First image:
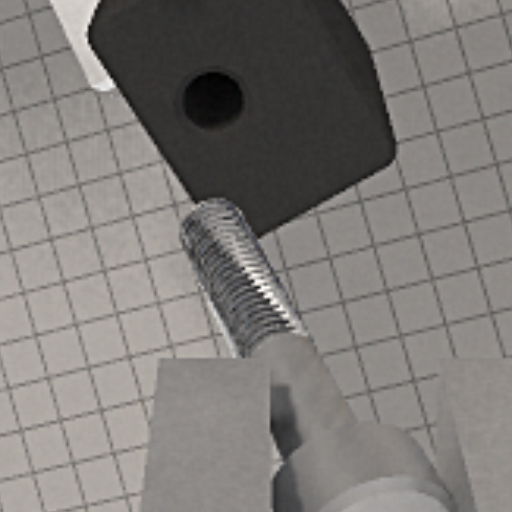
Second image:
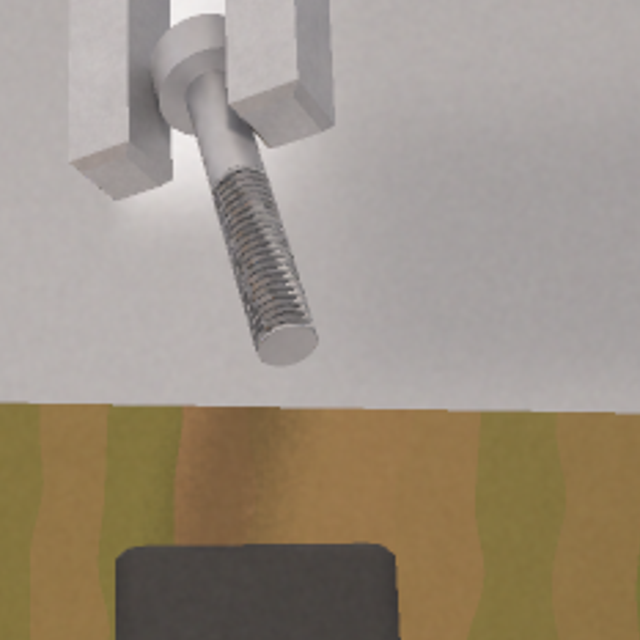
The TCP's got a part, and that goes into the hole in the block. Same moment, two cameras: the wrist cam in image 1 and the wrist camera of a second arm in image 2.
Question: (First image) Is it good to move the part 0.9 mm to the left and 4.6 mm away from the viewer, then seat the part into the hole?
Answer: Not yet. That move goes the wrong way. Swing the part's tail end 17° to the left and 6° toward the viewer, pivoting on its leading end. Move the part 0.9 mm to the left and 4.6 mm toward the viewer. Then guide it straight in.

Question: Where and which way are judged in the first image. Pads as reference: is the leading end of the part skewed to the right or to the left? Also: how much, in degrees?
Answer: 16° left

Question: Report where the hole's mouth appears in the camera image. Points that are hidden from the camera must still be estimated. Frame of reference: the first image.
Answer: (213, 104)

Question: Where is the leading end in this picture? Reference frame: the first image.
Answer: (210, 227)

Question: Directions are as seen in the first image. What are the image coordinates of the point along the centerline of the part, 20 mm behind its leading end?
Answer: (260, 324)

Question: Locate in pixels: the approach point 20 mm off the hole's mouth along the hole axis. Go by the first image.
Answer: (208, 156)

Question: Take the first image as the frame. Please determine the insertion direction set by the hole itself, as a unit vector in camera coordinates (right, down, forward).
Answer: [0.02, -0.28, 0.96]

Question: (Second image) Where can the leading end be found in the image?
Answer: (288, 347)

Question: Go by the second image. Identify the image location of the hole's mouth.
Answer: (283, 584)

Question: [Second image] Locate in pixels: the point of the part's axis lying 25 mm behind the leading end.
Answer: (244, 202)

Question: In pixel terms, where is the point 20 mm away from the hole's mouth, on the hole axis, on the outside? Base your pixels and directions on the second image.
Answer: (277, 418)

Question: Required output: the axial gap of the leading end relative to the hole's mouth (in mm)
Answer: 30.9

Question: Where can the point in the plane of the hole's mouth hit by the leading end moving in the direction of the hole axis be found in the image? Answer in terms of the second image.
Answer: (297, 592)

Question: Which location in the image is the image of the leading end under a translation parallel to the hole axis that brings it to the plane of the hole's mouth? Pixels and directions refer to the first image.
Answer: (217, 136)
